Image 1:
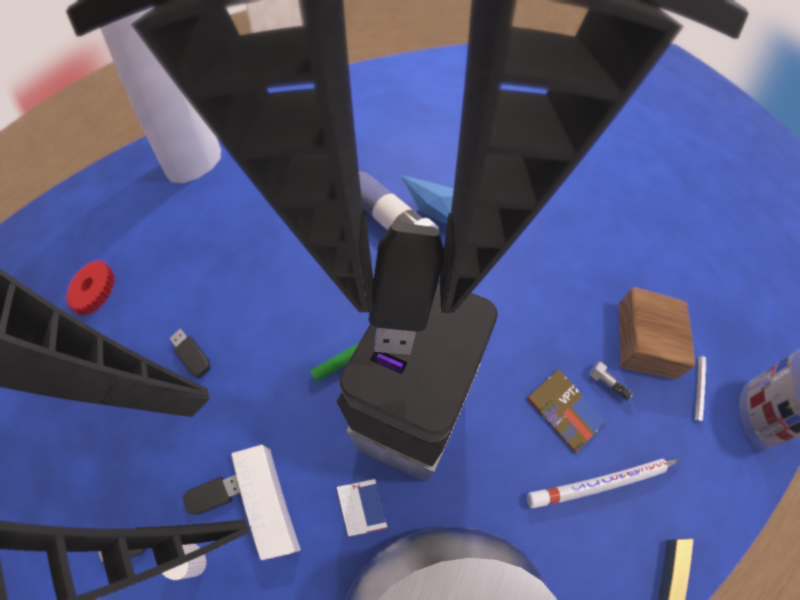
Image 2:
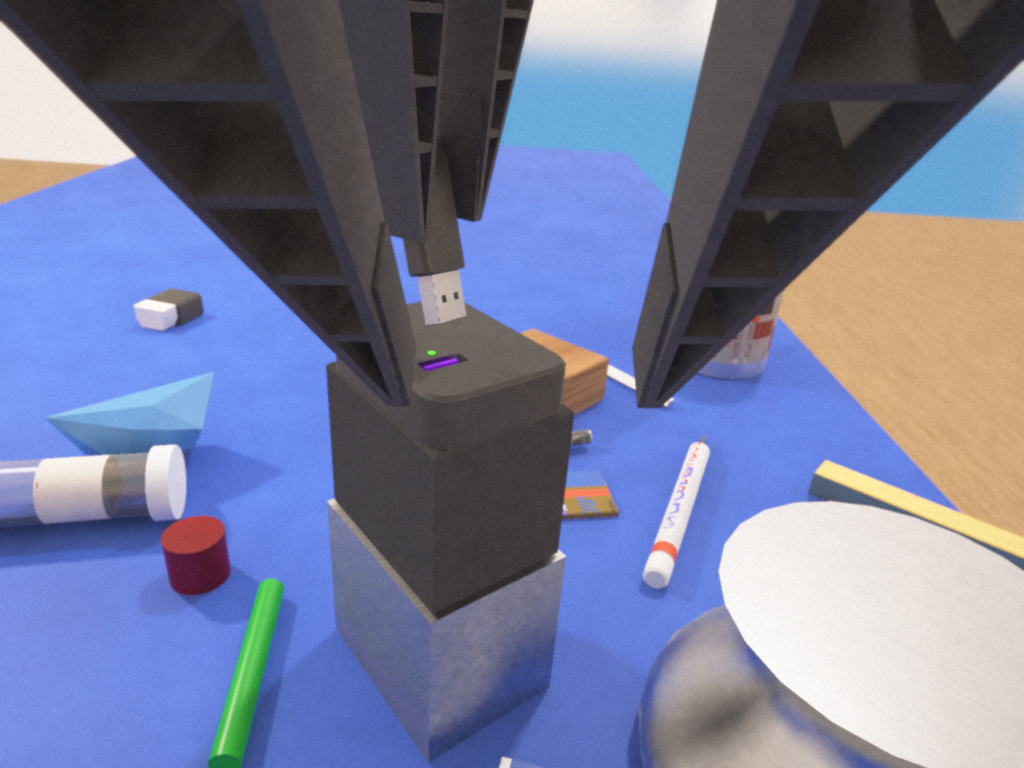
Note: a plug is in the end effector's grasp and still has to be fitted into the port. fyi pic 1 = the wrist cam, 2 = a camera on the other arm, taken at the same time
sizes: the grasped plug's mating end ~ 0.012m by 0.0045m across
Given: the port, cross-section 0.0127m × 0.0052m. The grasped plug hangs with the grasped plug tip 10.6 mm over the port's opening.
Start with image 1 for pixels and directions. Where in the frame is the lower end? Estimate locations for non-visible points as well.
(392, 348)
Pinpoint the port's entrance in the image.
(388, 361)
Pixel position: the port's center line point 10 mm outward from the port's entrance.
(387, 349)
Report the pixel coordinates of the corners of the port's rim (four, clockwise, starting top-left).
(375, 348), (408, 362), (401, 374), (369, 360)
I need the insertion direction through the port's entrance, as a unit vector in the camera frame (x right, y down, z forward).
[0.00, 0.53, 0.85]
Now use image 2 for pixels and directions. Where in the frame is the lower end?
(446, 321)
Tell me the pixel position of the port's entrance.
(442, 361)
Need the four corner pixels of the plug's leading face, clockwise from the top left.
(425, 326), (452, 317), (467, 316), (440, 324)
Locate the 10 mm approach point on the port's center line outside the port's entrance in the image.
(443, 325)
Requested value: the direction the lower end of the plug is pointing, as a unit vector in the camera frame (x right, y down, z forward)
[0.15, 0.97, 0.19]
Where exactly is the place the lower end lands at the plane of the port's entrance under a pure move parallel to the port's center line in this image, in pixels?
(445, 359)
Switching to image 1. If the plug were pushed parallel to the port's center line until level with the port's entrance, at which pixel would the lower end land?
(392, 361)
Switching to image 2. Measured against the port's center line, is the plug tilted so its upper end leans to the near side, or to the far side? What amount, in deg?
17° to the far side
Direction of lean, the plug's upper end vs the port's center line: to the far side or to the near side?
Far side
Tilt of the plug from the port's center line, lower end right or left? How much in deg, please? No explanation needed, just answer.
11° right
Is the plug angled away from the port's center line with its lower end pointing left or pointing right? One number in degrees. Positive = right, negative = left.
11
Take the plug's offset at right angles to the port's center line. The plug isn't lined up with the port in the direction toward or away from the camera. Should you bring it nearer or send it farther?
Nearer
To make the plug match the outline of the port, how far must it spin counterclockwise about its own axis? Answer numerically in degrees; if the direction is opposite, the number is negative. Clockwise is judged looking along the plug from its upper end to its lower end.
-24
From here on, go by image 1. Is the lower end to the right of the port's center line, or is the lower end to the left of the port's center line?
Right
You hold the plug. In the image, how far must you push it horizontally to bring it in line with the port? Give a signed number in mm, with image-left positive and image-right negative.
+1 mm
